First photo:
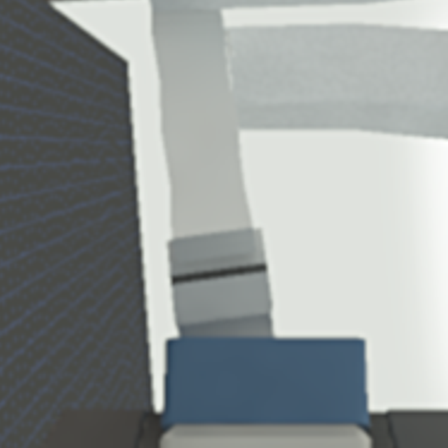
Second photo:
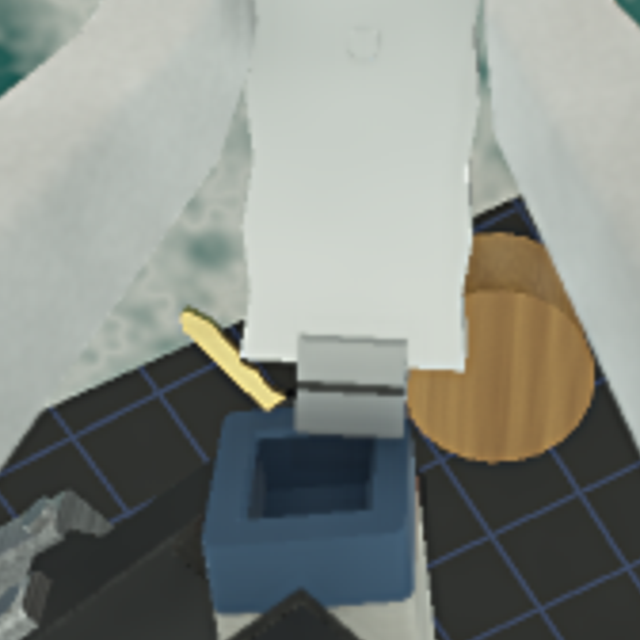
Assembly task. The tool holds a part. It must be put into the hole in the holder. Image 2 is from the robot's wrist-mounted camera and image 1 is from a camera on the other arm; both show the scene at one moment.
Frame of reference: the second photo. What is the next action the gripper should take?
Swing the part's rear end 9° left and 6° closer to the camera, pivoting on its tip. Shift the part 0.0053 m left and 0.0035 m closer to the camera. Then push it straight in.

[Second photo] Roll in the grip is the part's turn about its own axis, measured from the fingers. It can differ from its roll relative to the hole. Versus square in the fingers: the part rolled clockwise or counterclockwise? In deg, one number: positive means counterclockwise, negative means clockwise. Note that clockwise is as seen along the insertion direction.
1
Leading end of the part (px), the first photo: (228, 337)
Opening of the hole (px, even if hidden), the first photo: (265, 360)
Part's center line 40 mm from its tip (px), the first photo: (194, 57)
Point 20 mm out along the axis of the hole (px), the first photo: (265, 189)
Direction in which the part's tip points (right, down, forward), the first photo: [0.13, 0.86, -0.49]
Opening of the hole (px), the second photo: (310, 468)
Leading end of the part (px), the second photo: (353, 407)
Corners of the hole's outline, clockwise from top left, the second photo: (257, 434), (370, 425), (366, 506), (245, 515)
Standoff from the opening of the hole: 0.0038 m
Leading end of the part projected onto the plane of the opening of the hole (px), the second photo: (357, 437)
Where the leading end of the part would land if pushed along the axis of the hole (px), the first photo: (227, 370)

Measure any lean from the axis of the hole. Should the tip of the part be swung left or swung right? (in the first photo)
It should be swung left.

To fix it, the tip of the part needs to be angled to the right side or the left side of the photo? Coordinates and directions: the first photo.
It needs to be angled to the left side.
